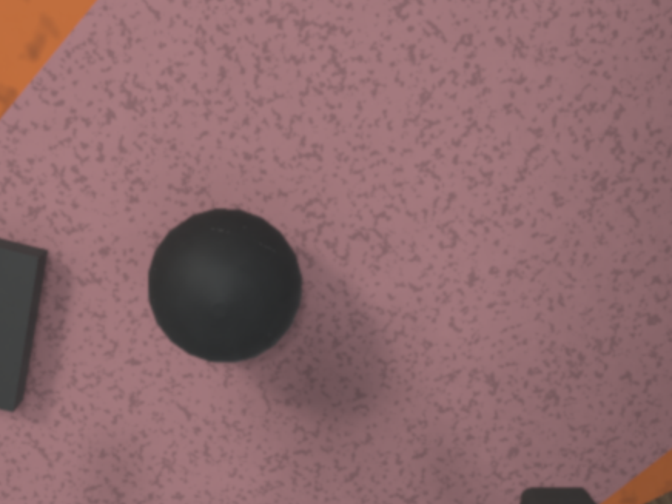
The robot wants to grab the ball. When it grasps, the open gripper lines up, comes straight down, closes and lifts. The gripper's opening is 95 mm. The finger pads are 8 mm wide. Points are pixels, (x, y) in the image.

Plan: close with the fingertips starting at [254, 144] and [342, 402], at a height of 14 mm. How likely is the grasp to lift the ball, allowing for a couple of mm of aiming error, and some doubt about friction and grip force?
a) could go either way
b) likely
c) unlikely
c
